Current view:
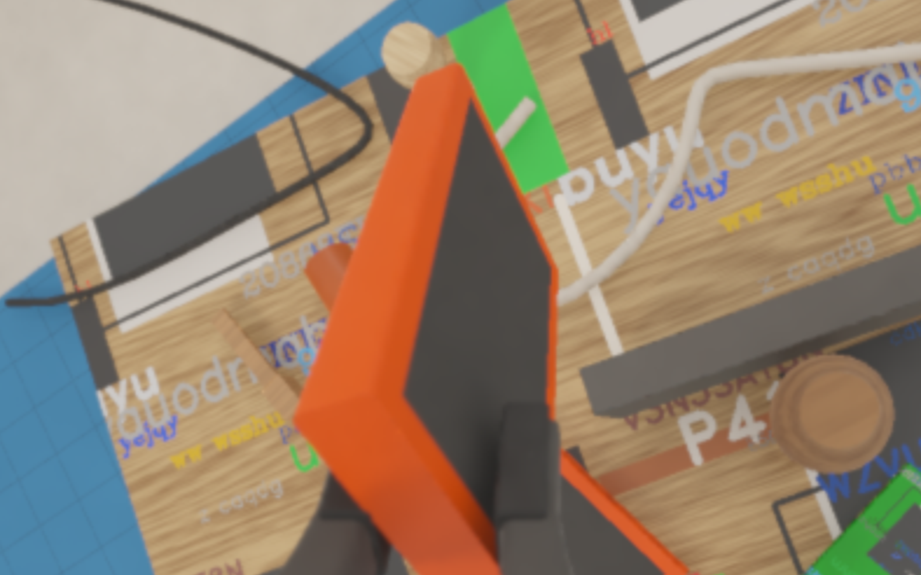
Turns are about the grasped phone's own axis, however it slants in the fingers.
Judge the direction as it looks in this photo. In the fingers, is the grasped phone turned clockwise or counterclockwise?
counterclockwise

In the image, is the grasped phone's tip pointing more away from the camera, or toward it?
away
